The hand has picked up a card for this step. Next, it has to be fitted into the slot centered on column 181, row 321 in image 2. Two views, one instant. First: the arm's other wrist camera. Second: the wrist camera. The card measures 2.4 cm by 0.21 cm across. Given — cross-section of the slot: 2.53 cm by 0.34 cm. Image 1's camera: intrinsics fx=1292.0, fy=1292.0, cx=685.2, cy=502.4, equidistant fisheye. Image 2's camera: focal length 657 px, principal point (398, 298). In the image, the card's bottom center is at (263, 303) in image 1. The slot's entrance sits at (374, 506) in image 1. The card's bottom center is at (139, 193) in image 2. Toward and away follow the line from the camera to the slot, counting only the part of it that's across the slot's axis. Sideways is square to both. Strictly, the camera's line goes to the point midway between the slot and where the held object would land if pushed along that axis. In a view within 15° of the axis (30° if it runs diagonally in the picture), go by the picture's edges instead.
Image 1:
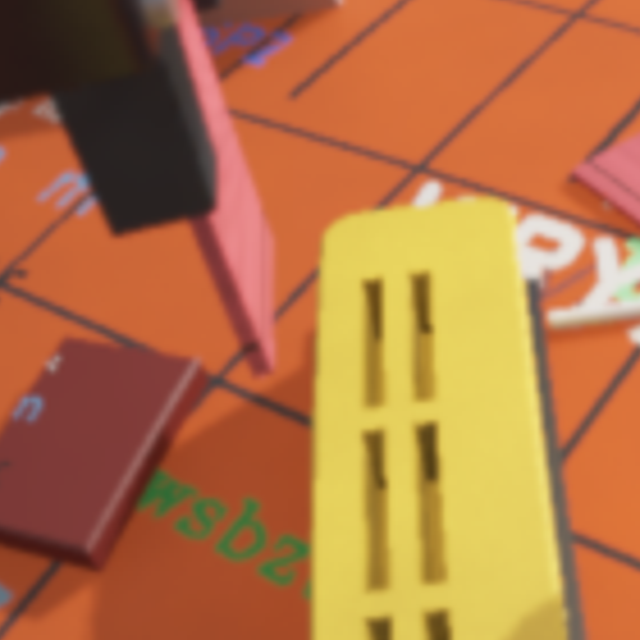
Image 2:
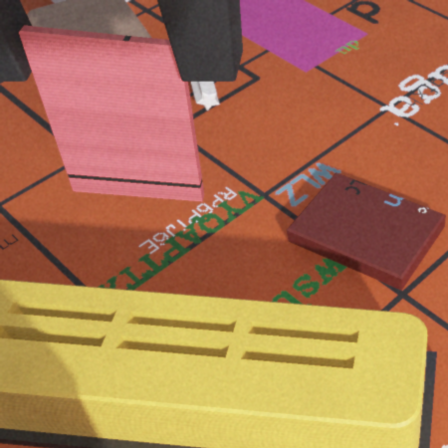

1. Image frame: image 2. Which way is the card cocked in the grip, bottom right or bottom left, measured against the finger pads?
left
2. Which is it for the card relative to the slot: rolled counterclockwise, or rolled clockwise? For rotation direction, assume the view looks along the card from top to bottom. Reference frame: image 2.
counterclockwise
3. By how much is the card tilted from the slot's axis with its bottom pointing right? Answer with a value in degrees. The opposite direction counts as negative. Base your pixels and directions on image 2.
-7.5
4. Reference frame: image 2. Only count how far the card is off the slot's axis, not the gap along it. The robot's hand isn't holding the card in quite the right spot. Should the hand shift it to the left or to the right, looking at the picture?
It should shift it to the left.
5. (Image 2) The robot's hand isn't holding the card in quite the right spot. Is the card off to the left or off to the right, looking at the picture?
It's off to the right.
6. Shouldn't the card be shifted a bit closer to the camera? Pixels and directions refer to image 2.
Yes
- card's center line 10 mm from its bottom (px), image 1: (232, 225)
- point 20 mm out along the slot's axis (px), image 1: (341, 399)
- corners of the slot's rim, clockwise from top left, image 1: (360, 430), (386, 426), (391, 590), (363, 593)
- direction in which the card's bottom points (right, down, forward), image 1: [0.10, 0.66, 0.74]
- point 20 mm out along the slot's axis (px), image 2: (156, 267)
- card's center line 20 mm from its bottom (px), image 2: (117, 103)
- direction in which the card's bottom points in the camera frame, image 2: [-0.11, 0.65, 0.76]
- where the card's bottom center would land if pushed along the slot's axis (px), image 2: (188, 303)
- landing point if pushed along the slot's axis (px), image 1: (334, 511)
